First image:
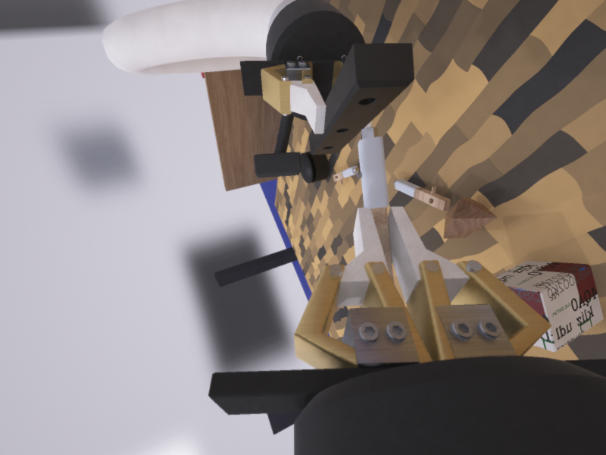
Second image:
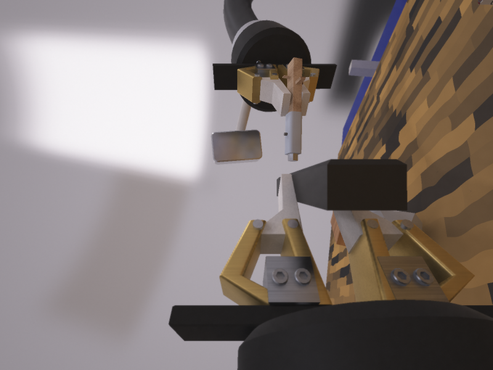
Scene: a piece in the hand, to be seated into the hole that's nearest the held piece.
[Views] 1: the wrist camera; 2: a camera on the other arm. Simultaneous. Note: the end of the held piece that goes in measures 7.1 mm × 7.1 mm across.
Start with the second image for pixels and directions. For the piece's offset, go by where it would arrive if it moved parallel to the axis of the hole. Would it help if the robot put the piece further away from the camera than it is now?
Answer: Yes
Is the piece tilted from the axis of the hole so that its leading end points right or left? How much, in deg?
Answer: 1° left
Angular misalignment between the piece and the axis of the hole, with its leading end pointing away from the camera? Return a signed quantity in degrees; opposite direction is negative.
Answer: 0
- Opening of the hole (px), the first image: [367, 101]
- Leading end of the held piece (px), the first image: [368, 129]
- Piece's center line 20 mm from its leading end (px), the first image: [372, 172]
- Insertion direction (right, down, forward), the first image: [-0.09, -0.99, -0.06]
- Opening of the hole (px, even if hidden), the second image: [292, 176]
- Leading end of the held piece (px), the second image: [292, 160]
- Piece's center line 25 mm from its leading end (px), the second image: [293, 128]
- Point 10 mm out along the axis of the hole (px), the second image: [292, 163]
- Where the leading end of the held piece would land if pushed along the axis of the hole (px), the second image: [292, 176]
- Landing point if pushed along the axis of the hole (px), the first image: [366, 103]
